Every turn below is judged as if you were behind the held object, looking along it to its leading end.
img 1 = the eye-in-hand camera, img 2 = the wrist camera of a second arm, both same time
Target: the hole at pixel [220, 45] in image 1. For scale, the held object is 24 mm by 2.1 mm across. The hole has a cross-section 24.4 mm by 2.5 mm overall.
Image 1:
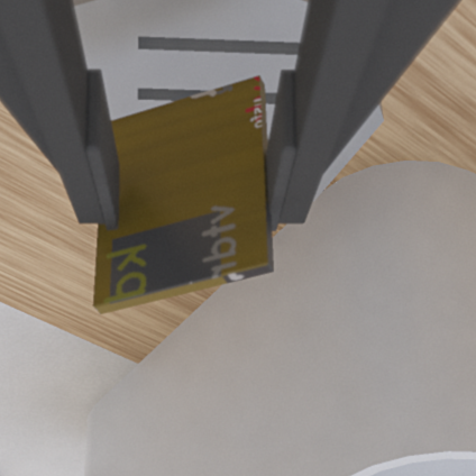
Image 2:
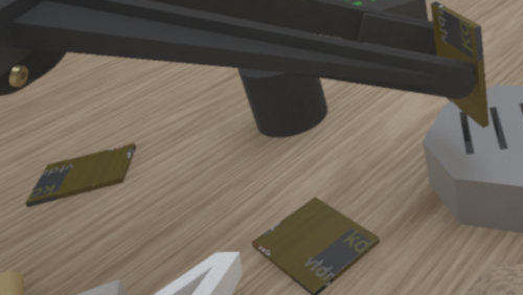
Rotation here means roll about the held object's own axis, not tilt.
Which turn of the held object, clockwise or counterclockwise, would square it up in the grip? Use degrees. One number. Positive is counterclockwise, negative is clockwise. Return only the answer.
-24
